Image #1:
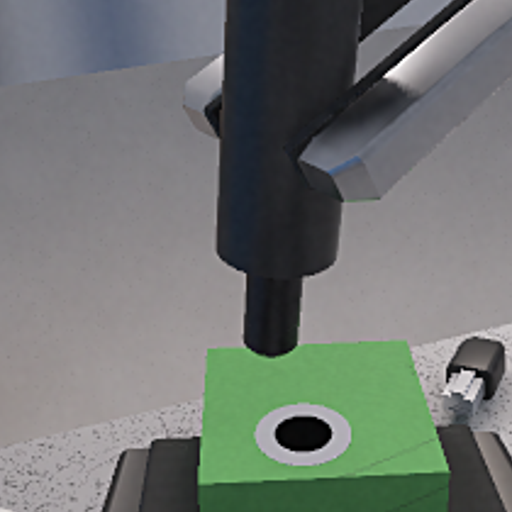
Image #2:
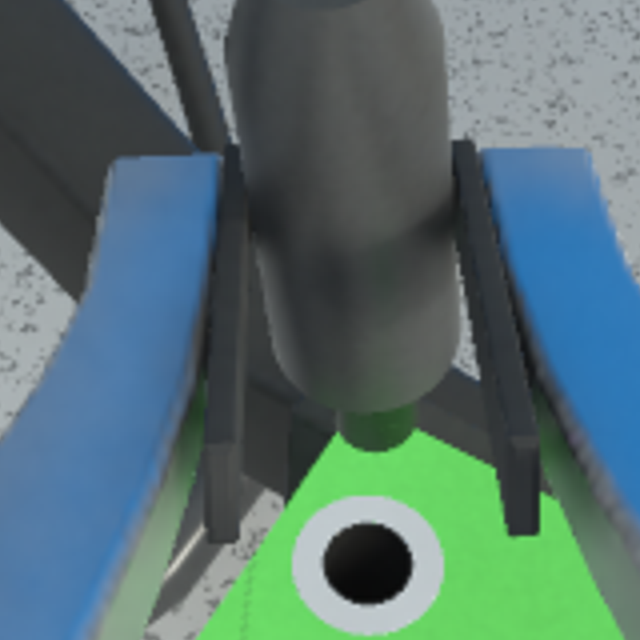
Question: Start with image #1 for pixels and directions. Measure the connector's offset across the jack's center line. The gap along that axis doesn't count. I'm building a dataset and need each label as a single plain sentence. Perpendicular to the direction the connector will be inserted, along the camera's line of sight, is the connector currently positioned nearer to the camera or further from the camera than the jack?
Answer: It is positioned nearer to the camera.
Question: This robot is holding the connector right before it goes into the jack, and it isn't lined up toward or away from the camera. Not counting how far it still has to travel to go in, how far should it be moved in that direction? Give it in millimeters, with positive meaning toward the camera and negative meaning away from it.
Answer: -1.4 mm
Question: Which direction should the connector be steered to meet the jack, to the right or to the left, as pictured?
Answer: It should be steered to the right.
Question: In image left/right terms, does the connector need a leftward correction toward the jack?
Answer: No
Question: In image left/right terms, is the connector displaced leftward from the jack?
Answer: Yes
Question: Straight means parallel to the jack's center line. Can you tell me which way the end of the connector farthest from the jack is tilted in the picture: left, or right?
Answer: Right
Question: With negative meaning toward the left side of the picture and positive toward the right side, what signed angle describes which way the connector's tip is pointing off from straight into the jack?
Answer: -5°
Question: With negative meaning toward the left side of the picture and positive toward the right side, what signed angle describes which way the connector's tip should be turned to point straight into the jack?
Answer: +5°
